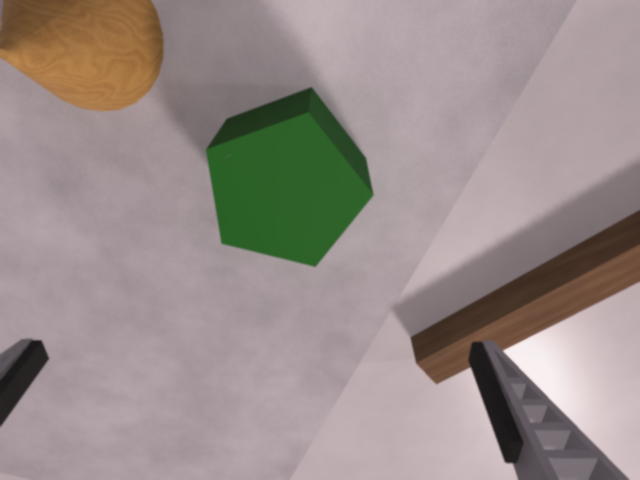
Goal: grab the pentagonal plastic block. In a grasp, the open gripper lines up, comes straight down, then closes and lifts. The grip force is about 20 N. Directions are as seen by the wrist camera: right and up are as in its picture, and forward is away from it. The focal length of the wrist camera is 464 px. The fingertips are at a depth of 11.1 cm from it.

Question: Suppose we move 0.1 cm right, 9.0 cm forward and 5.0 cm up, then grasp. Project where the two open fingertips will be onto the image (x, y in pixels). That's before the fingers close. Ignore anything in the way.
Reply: (171, 185) and (404, 185)

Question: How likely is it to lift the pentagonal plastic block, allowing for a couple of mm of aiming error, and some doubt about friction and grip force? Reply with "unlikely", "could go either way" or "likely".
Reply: likely
